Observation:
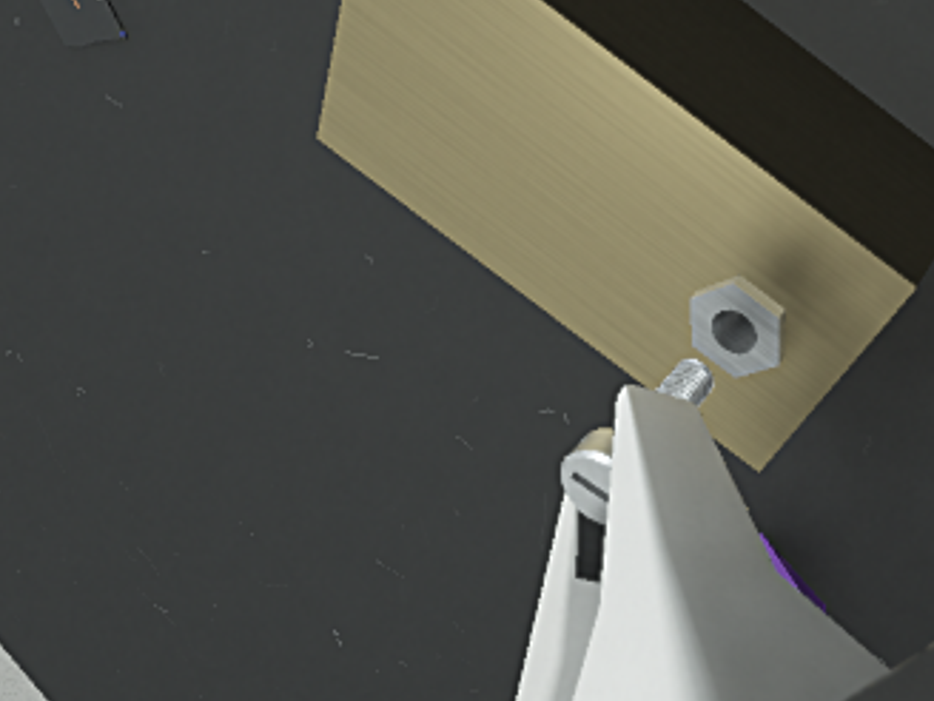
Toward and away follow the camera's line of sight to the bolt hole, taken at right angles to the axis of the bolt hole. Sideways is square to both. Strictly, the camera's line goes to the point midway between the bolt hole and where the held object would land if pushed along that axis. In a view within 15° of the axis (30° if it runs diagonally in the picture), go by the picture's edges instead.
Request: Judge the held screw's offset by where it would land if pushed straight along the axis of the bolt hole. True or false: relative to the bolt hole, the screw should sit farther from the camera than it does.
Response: False
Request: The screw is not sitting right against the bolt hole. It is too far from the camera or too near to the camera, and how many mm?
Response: Too far from the camera, by 5.0 mm.
